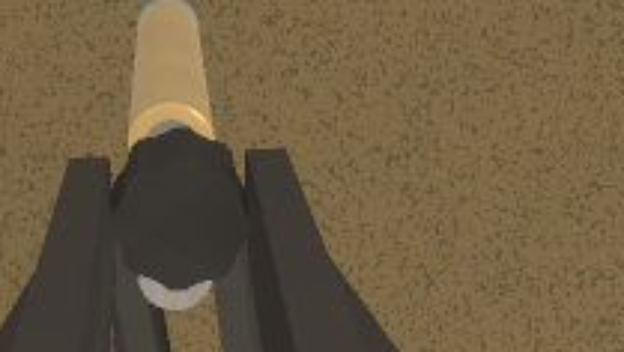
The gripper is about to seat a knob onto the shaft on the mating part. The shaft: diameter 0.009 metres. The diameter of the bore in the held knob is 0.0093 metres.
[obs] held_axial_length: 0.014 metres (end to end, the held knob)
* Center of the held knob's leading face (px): x=179, y=188
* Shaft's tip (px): x=175, y=276
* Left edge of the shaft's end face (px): x=138, y=277
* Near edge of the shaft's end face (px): x=173, y=241
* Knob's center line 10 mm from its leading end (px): x=180, y=214
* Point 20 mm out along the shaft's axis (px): x=177, y=340
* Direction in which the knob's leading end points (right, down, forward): [0.01, -0.22, 0.98]
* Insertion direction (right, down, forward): [0.01, -0.22, 0.98]
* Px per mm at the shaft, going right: 8.2
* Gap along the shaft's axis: 3 mm
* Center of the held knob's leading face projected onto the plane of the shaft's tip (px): x=178, y=182
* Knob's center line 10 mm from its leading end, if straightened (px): x=180, y=214
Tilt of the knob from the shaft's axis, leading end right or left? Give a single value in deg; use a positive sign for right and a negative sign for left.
0.0
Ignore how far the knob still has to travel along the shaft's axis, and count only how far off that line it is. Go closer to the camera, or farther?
Farther.
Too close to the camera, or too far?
Too close.
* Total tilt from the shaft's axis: 0.0 degrees
